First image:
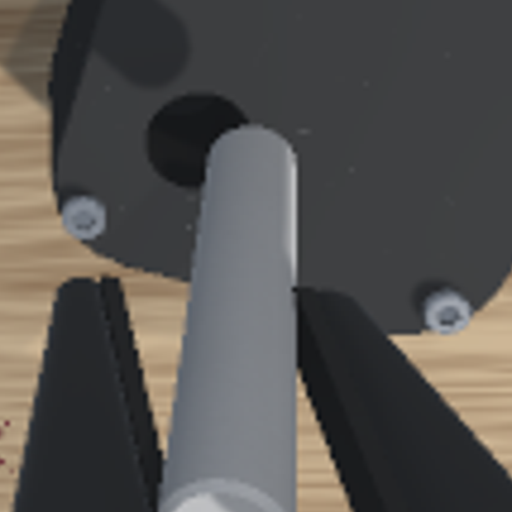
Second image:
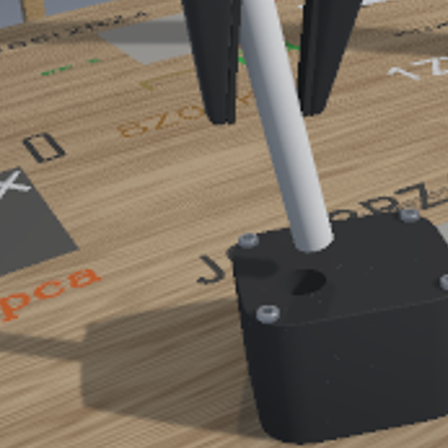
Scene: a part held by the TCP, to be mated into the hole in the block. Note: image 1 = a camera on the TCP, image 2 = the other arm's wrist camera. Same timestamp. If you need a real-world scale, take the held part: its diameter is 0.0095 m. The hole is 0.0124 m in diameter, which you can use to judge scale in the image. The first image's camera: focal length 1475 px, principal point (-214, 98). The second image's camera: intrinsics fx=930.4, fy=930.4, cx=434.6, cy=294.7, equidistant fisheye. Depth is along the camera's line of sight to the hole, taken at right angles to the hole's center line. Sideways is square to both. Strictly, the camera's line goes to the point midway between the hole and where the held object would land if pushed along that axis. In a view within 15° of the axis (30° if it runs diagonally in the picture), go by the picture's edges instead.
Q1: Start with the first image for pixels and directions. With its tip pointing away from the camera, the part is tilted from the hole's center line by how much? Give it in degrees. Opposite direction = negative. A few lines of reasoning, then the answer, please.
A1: Tip at (251, 163)
50 mm back along its center line: (235, 384)
If it were straight, that would be at (335, 398)
The difference has a component of 32.5 px towards the camera
At about 10.68 px/mm, that's 32.5 / 10.68 = 3.0 mm
Its back end leans asin(3.0 / 50) = 3° that way, so its tip points away from the camera
So: 3
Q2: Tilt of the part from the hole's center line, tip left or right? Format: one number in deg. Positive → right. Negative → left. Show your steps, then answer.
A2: Tip at (251, 163)
50 mm back along its center line: (235, 384)
If it were straight, that would be at (335, 398)
The difference has a component of 91.0 px left
At about 12.56 px/mm, that's 91.0 / 12.56 = 7.2 mm
Its back end leans asin(7.2 / 50) = 8° that way, so its tip points right
So: 8
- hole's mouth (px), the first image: (198, 141)
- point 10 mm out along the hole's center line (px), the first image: (207, 174)
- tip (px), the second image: (314, 243)
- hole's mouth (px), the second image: (301, 281)
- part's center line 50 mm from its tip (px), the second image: (265, 54)
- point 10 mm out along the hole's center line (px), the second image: (297, 246)
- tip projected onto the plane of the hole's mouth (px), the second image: (317, 274)
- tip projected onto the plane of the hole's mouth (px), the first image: (241, 134)
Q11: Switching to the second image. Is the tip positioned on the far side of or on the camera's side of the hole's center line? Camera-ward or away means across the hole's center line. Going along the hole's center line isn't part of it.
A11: far side
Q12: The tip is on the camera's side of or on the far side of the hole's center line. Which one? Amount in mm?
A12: far side, 2.7 mm
